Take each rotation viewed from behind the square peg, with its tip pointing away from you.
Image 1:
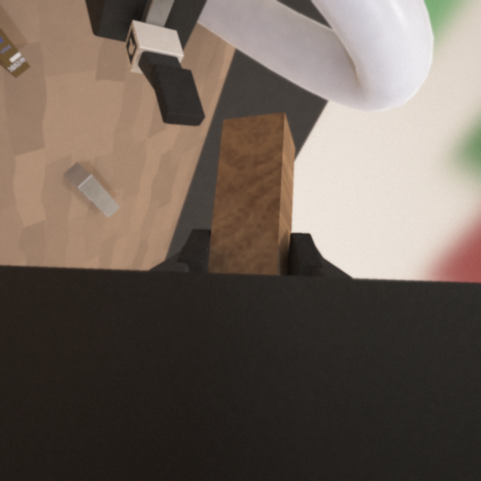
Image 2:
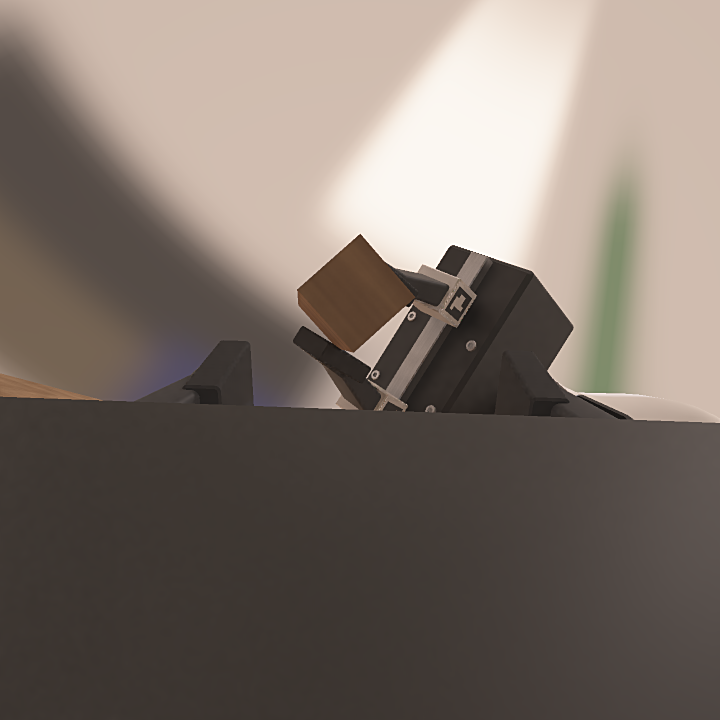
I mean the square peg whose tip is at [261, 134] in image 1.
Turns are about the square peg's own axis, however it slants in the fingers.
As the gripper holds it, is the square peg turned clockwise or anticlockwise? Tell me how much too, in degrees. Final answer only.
anticlockwise, 16.4°
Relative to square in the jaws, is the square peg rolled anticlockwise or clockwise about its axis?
anticlockwise
